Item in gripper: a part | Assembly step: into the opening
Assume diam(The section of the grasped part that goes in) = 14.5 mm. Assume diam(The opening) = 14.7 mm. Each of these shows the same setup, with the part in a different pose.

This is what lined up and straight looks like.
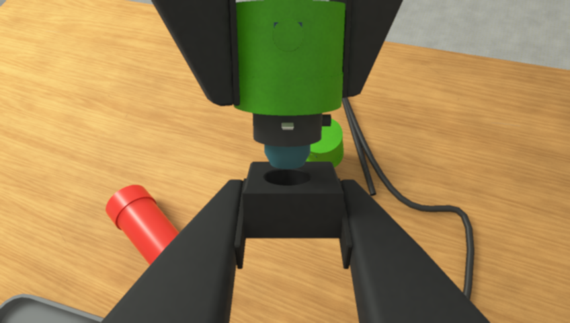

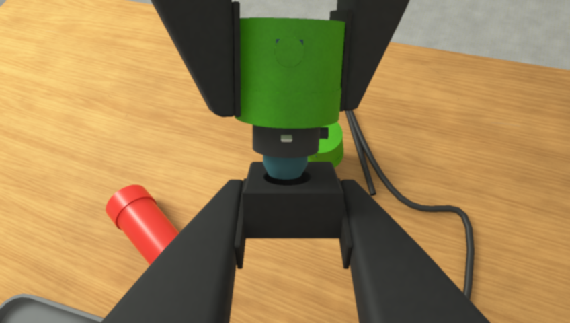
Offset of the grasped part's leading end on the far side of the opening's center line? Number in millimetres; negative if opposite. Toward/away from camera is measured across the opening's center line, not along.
1.8
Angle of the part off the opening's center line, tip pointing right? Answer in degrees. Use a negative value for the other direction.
-2
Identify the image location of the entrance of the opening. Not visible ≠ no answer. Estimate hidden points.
(287, 176)

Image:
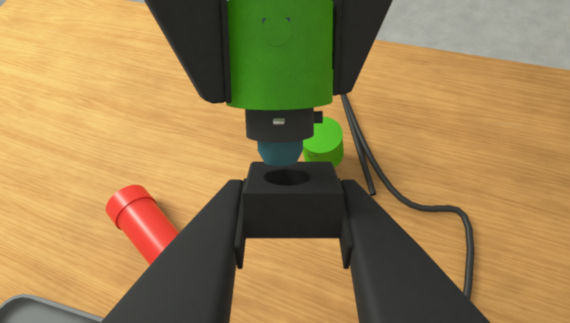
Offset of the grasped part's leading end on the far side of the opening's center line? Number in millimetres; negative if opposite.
0.9
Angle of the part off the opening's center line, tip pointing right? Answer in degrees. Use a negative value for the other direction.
1
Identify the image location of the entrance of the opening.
(287, 176)

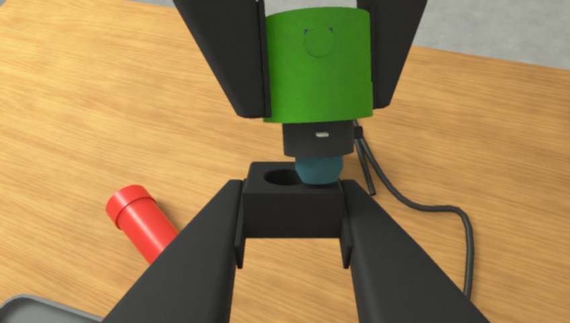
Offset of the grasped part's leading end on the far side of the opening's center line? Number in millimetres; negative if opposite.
-5.4
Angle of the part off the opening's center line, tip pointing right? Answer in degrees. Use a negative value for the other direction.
4
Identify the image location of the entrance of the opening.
(287, 176)

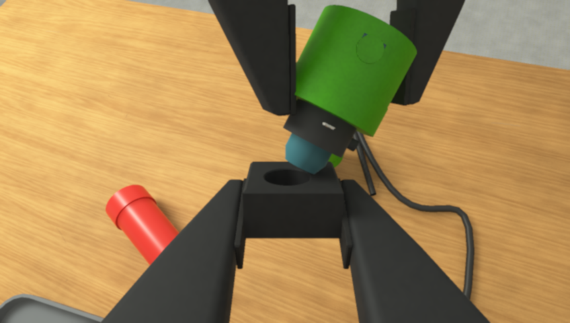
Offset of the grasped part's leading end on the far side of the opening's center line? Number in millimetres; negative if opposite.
1.6
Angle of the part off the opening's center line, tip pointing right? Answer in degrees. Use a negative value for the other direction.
-27
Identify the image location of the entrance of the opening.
(287, 176)

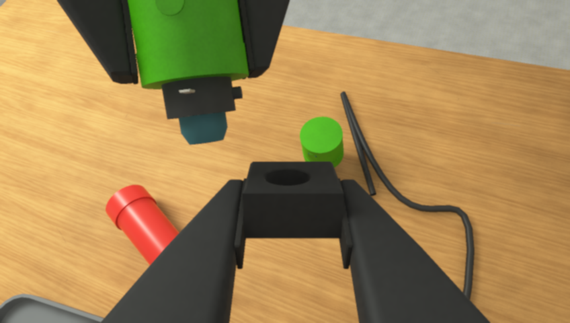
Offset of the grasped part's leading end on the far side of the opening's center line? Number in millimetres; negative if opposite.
4.0
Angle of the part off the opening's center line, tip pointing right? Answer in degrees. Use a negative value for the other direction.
6
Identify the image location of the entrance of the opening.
(287, 176)

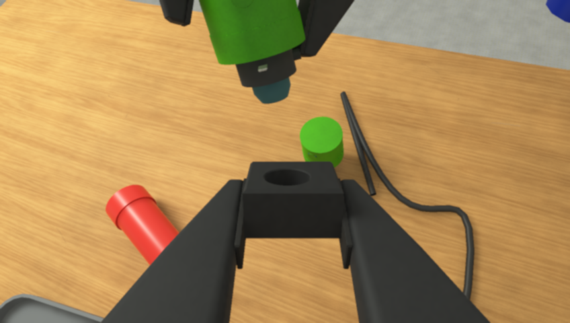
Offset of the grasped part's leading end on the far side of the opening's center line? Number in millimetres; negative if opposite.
30.6
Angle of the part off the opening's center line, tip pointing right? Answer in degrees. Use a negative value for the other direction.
14
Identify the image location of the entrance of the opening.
(287, 176)

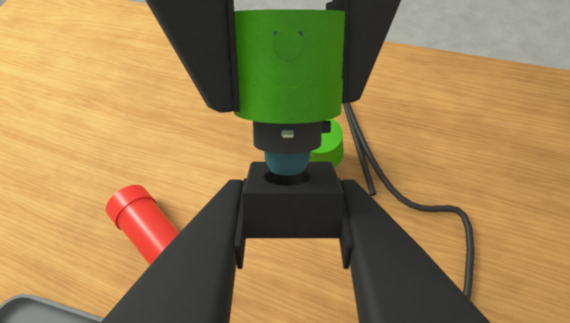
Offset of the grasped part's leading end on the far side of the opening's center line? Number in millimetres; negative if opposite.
0.0
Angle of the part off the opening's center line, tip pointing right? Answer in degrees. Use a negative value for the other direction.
0
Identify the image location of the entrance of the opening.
(287, 176)
